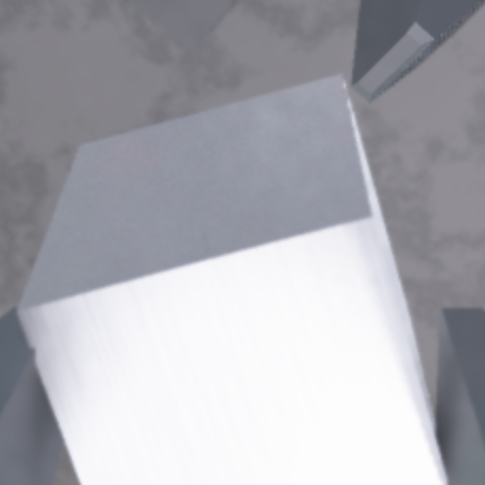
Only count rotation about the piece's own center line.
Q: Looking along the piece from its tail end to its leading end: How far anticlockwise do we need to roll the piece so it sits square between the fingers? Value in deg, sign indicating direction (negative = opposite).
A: -16

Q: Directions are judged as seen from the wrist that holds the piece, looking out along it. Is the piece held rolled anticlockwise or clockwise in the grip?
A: Anticlockwise

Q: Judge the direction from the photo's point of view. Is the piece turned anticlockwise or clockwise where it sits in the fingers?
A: Anticlockwise
